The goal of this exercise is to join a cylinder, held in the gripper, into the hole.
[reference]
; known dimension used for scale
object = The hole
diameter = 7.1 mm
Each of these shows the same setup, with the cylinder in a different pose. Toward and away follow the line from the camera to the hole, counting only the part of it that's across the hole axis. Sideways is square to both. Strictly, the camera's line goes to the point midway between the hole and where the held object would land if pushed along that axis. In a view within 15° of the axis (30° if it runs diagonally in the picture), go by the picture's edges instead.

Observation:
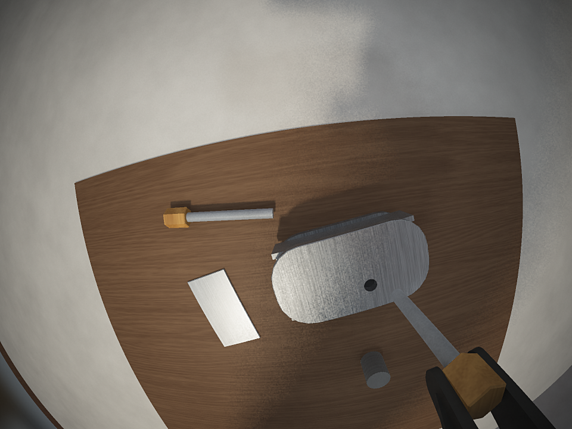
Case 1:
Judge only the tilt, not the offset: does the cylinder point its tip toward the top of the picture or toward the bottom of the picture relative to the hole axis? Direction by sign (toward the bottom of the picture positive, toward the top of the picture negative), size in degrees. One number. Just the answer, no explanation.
2
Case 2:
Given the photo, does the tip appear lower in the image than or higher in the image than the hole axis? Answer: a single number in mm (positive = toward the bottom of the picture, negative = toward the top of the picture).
-4.9
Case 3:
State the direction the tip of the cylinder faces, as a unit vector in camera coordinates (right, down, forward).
[0.05, -0.11, 0.99]

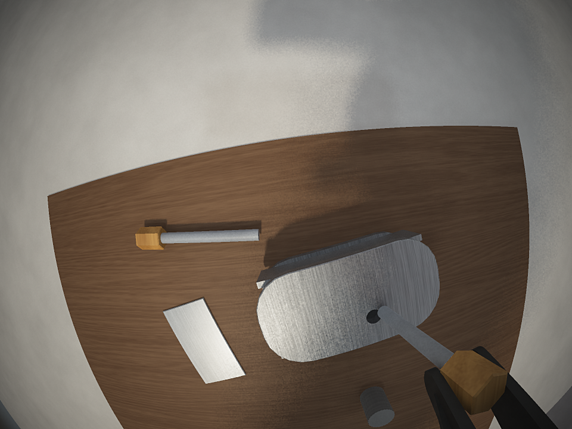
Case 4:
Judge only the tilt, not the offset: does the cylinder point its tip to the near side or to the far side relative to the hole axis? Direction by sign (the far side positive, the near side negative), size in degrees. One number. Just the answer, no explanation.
2
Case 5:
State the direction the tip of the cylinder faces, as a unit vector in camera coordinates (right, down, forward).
[-0.04, 0.04, 1.00]

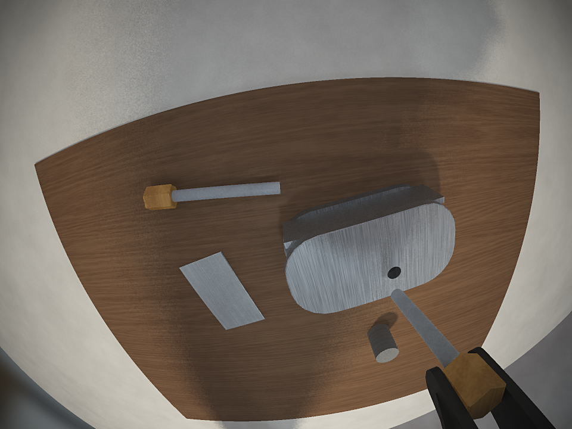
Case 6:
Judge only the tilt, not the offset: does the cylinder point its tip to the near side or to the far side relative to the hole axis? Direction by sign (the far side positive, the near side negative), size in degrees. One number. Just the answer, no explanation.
16
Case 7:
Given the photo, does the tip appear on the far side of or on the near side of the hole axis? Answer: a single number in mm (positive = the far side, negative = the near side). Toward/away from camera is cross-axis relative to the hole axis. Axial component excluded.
0.8
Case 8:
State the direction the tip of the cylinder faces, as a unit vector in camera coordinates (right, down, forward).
[0.05, -0.11, 0.99]

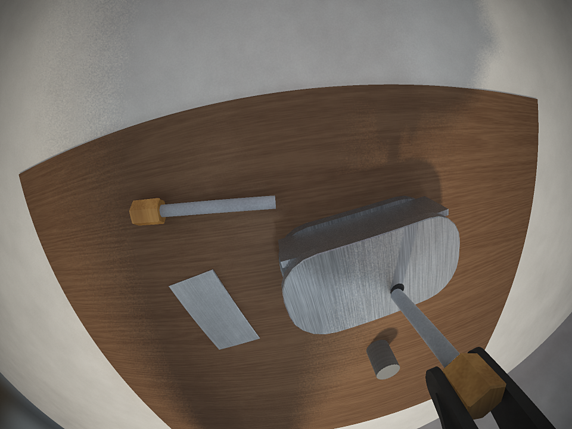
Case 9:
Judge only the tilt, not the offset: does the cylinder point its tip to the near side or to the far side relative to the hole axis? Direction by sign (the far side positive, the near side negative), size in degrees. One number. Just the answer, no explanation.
15
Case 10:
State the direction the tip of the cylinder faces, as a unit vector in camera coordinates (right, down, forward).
[0.05, -0.11, 0.99]

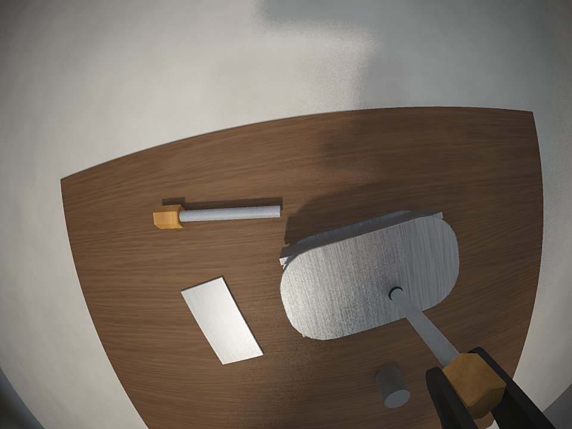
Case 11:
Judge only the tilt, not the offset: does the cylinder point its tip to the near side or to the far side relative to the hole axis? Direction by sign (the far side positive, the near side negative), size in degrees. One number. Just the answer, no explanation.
0
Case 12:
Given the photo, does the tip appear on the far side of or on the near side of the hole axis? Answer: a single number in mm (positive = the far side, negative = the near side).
0.0
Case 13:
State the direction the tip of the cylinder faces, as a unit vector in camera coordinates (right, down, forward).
[0.05, -0.11, 0.99]

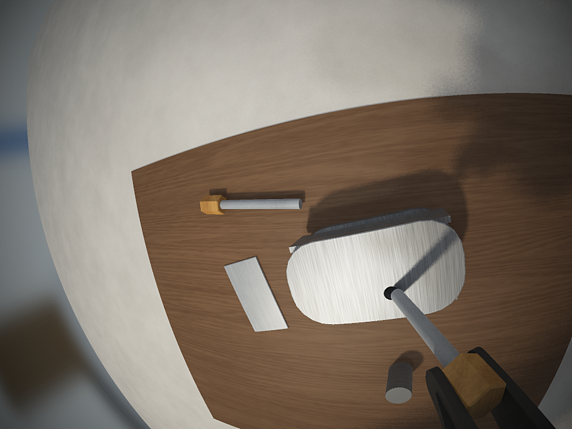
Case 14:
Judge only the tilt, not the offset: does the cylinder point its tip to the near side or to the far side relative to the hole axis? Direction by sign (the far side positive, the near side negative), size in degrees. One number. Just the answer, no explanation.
4
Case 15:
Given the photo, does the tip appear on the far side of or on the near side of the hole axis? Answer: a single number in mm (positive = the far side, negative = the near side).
-0.6
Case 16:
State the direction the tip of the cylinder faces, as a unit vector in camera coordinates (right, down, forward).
[0.05, -0.11, 0.99]

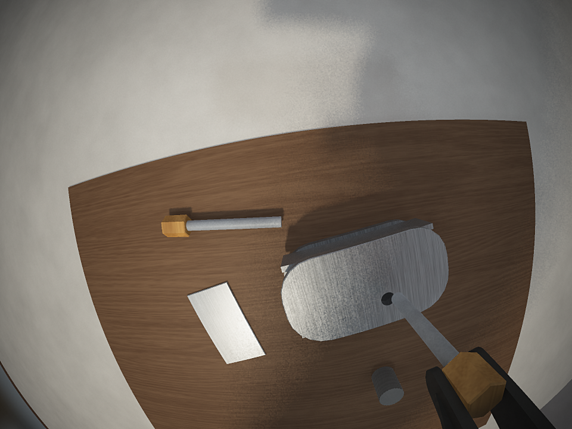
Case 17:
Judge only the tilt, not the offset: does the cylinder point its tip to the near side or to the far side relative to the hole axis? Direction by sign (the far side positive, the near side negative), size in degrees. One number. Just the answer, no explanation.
2
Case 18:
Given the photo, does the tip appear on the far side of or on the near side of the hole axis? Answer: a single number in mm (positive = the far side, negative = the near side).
-3.1
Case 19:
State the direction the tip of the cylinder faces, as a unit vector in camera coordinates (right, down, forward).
[0.06, -0.07, 1.00]

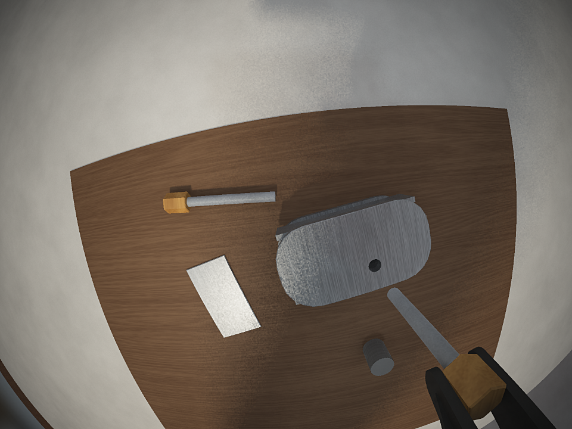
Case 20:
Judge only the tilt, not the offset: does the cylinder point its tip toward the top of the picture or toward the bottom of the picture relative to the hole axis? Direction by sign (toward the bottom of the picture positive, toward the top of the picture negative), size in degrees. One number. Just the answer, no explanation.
1
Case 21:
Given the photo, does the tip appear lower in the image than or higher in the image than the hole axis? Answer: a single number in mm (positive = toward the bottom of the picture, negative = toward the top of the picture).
4.3
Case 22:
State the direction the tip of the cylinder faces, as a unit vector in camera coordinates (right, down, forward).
[0.02, -0.13, 0.99]
